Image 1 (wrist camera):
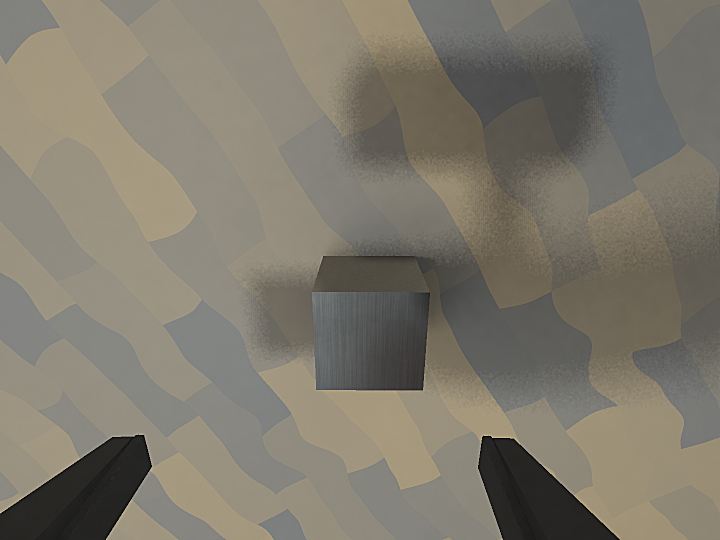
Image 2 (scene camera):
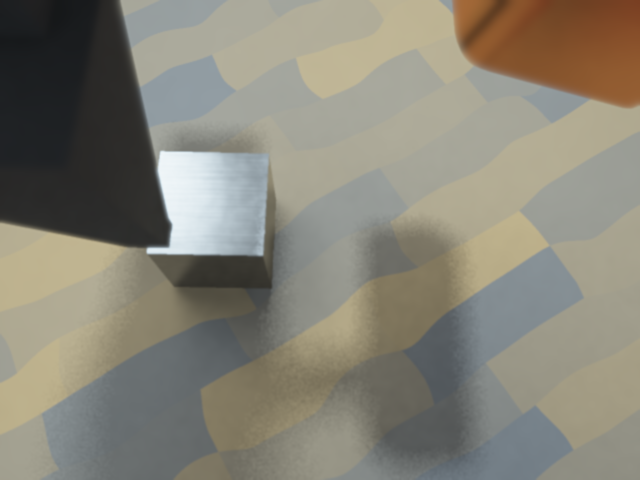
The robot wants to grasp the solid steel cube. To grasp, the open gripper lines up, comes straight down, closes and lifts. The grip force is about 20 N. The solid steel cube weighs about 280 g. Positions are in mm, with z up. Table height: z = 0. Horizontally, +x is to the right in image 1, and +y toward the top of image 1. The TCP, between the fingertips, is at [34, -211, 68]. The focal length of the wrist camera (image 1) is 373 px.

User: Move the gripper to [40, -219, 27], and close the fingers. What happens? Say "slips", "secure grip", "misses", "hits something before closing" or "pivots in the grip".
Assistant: secure grip
